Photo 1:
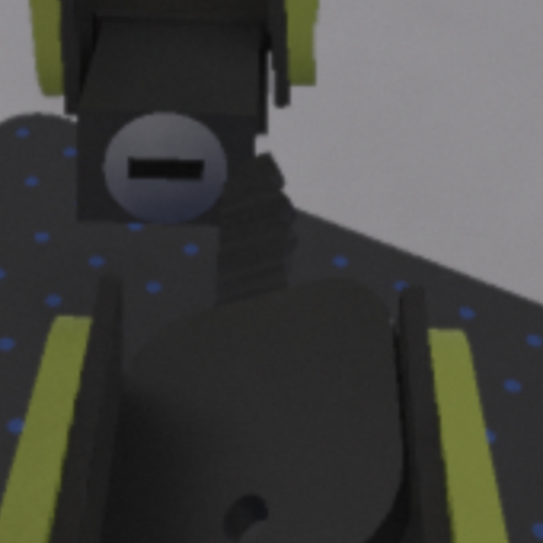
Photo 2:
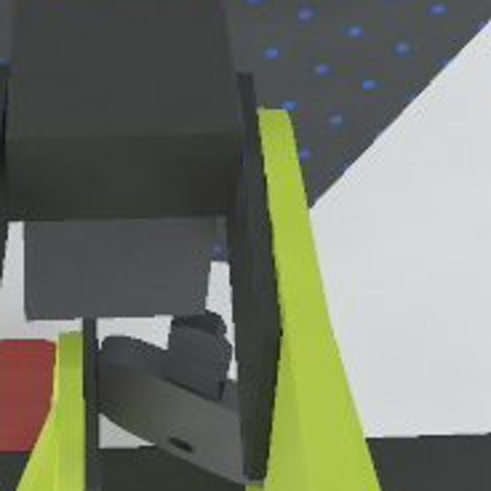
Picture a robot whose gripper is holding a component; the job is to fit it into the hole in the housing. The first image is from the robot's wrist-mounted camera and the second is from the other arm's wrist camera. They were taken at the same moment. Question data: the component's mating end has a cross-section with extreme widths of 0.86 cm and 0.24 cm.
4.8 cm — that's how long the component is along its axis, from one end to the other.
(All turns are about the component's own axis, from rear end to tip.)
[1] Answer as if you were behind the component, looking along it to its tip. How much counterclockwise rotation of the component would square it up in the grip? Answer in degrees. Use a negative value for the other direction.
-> -22
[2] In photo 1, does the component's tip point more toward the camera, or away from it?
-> away
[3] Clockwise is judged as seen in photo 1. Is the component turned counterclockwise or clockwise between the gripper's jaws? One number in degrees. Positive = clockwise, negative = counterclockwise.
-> -22
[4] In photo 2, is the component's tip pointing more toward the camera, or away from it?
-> toward
